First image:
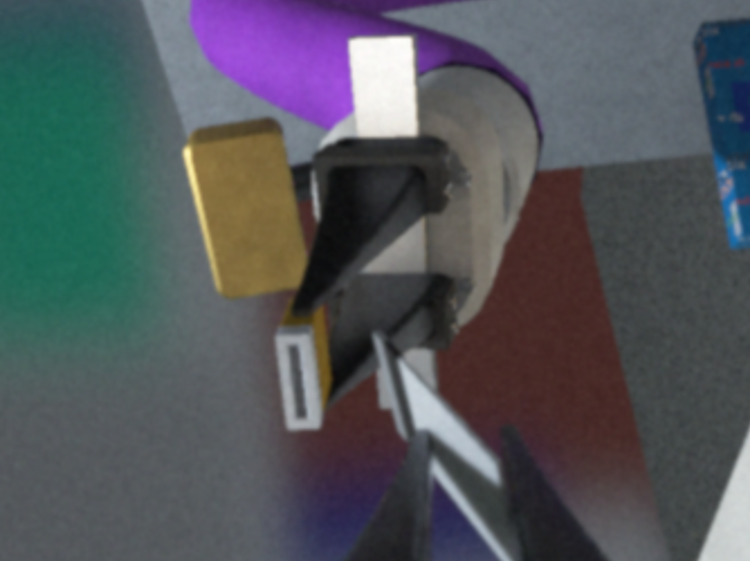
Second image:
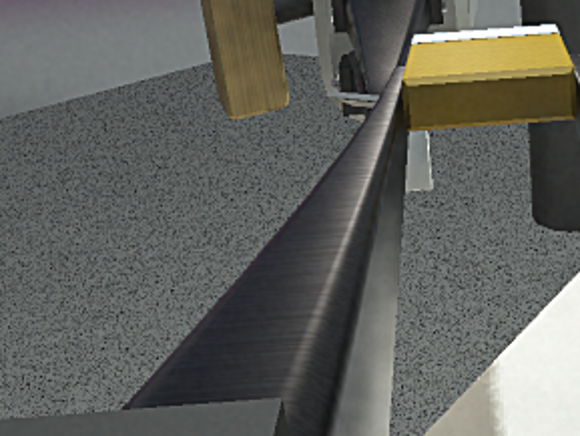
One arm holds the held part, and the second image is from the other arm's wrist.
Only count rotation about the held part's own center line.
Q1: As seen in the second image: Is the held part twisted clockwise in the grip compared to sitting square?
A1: yes
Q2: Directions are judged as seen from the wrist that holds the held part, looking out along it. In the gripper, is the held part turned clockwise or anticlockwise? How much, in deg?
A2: 9° anticlockwise
